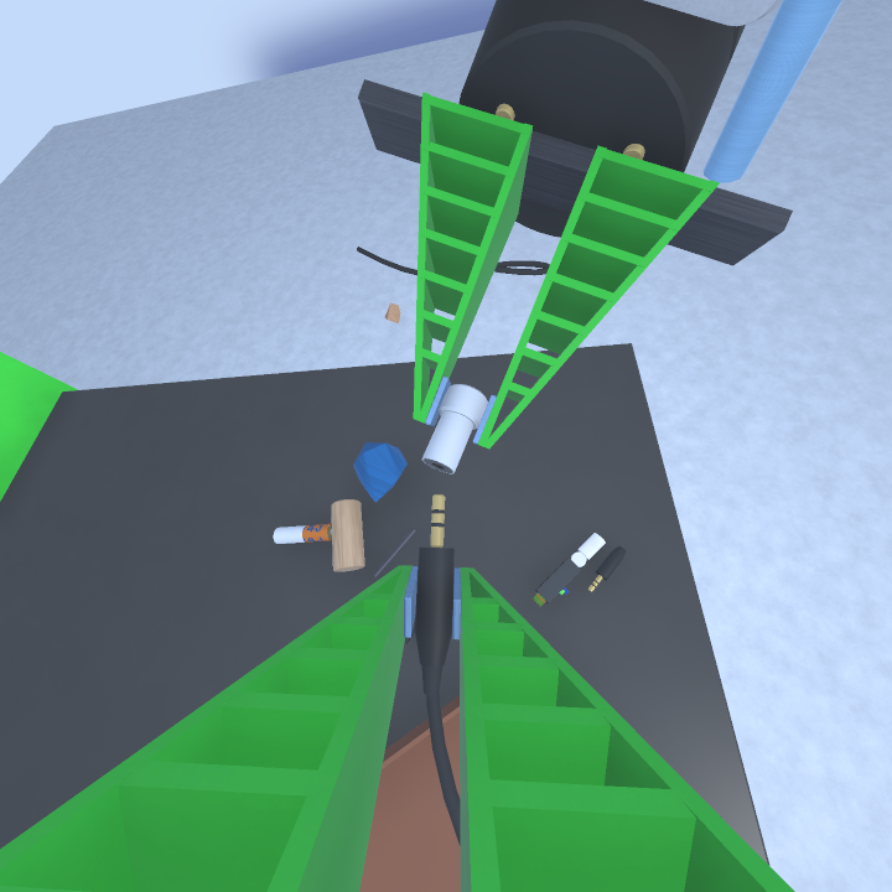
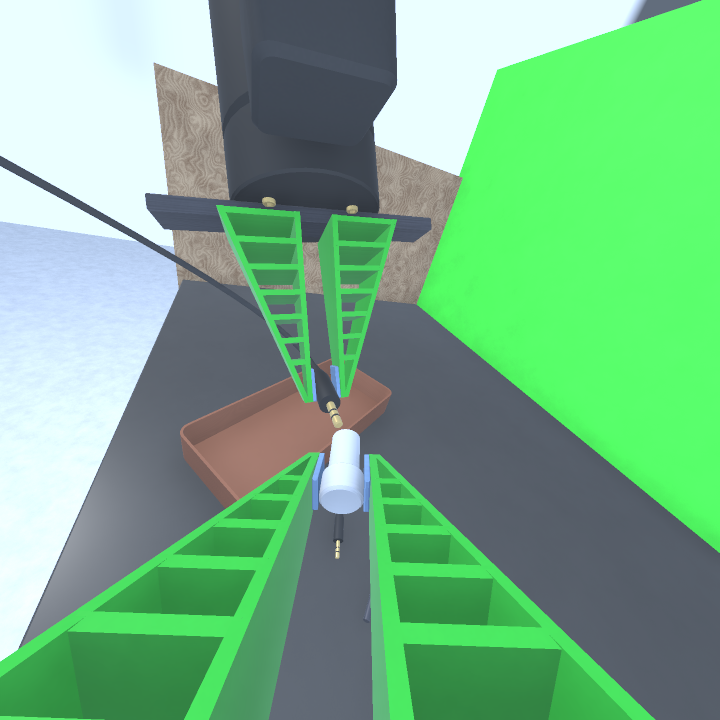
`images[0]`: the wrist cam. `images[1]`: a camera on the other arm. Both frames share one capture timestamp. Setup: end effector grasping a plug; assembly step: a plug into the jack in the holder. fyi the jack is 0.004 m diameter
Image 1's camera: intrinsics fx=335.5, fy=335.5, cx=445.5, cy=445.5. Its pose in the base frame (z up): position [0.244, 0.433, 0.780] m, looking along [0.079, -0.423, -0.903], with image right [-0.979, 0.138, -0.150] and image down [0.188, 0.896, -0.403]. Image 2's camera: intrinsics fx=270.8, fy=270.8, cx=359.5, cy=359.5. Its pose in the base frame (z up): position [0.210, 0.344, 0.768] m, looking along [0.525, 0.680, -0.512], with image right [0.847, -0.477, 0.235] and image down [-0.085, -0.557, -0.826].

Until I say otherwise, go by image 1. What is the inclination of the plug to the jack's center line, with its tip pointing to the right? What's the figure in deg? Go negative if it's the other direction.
-21

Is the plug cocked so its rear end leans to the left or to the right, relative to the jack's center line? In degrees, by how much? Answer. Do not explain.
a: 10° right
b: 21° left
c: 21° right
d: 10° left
c

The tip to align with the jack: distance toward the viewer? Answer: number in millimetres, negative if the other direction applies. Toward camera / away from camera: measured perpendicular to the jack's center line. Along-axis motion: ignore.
0.0

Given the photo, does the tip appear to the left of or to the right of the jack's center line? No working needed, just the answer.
right

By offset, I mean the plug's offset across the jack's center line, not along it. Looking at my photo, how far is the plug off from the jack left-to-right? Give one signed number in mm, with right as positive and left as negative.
+3.4 mm
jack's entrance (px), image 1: (438,466)
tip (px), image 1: (438,494)
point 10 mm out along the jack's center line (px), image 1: (423,498)
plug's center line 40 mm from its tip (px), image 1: (432,659)
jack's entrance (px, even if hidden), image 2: (346,439)
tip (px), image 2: (338,425)
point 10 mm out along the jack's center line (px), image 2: (347,420)
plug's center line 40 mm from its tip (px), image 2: (317,374)
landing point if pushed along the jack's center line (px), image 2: (337,439)
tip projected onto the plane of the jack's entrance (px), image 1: (448,470)

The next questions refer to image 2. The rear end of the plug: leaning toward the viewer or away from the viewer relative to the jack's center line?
away

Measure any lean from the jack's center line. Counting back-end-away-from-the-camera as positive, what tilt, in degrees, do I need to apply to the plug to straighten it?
-3 degrees
